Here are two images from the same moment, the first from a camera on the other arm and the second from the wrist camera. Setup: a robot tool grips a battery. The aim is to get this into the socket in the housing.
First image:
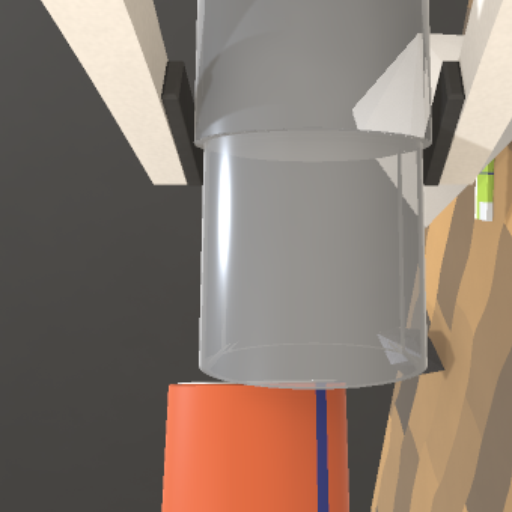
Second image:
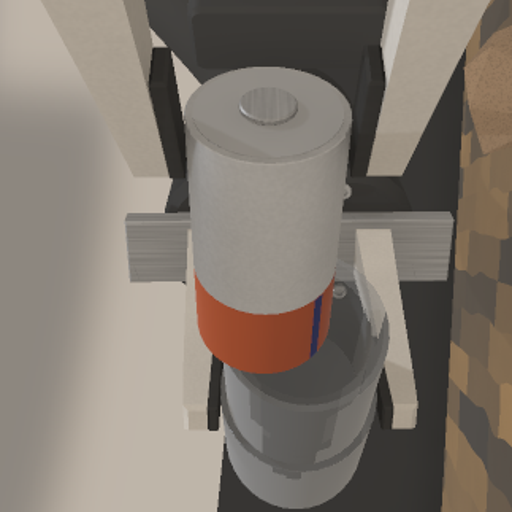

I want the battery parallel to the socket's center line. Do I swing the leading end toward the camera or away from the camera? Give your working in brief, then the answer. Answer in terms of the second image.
Leading end at (263, 316)
50 mm back along its center line: (268, 109)
If it were straight, that would be at (263, 157)
The difference has a component of 53.3 px away from the camera
At about 5.11 px/mm, that's 53.3 / 5.11 = 10.4 mm
Its tail end leans asin(10.4 / 50) = 12° that way, so its leading end points toward the camera
Answer: Away
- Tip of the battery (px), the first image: (258, 381)
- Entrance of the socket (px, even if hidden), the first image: (313, 362)
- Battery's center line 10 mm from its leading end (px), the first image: (257, 455)
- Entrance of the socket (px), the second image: (304, 324)
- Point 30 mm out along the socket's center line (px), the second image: (312, 244)
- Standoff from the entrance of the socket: 2.6 mm
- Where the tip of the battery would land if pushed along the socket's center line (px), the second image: (263, 322)
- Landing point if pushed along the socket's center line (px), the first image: (258, 362)

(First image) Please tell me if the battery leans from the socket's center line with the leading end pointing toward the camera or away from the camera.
Away

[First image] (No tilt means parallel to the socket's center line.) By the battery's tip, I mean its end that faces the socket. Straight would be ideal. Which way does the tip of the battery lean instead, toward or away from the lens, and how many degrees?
Away from the lens, 12°
